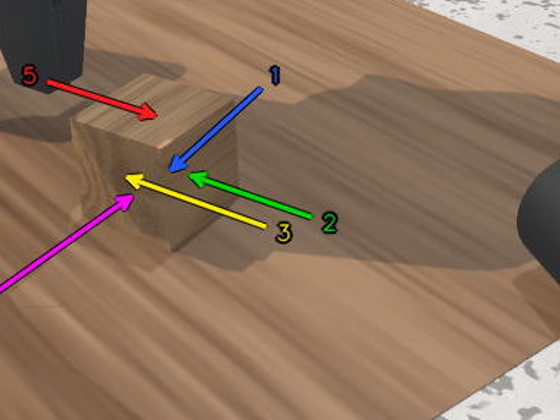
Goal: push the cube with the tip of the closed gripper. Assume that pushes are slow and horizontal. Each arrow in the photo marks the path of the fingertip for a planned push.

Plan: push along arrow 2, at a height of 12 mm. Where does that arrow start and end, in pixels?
From (310, 216) to (192, 175)

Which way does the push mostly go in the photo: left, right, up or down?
left

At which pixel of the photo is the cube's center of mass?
(157, 158)

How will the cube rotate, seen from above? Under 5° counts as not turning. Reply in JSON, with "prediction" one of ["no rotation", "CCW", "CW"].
{"prediction": "no rotation"}
